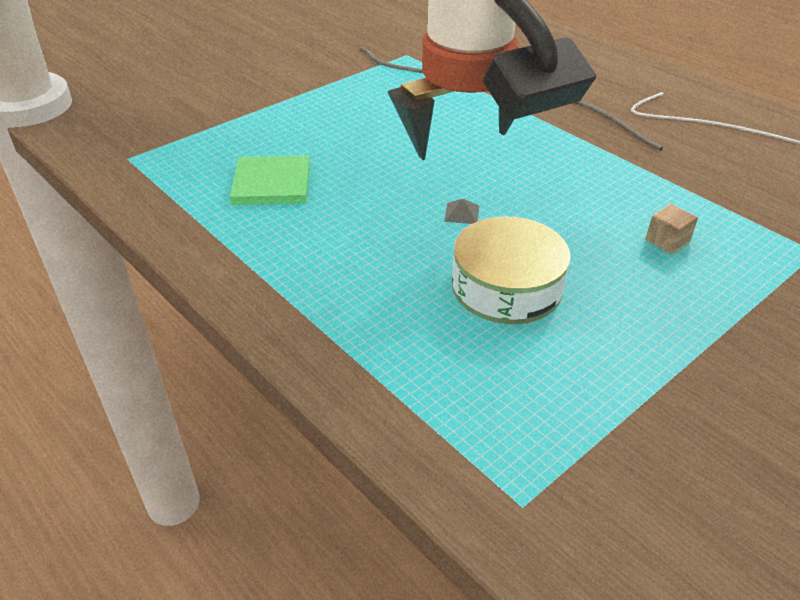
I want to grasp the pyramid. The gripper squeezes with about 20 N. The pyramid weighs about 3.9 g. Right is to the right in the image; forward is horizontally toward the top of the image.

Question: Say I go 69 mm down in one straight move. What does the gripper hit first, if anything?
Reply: Nothing
